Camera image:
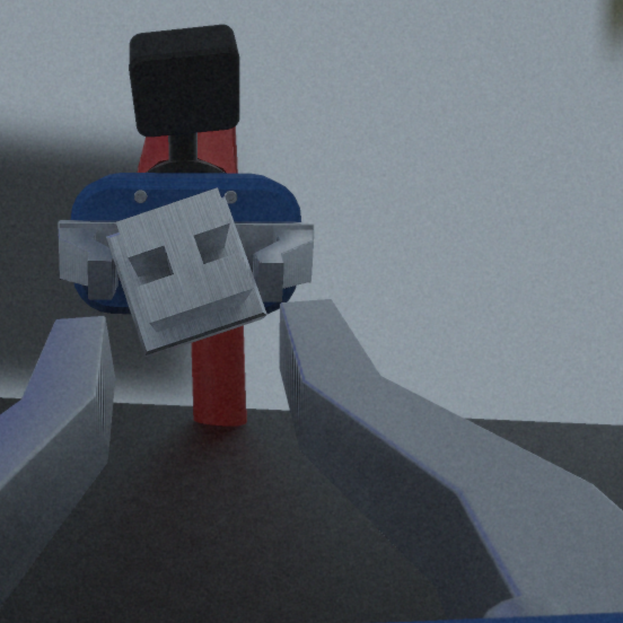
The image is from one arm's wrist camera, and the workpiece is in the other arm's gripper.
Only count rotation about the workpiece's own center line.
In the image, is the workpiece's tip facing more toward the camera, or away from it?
toward
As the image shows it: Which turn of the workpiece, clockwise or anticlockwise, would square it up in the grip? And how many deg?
19° clockwise
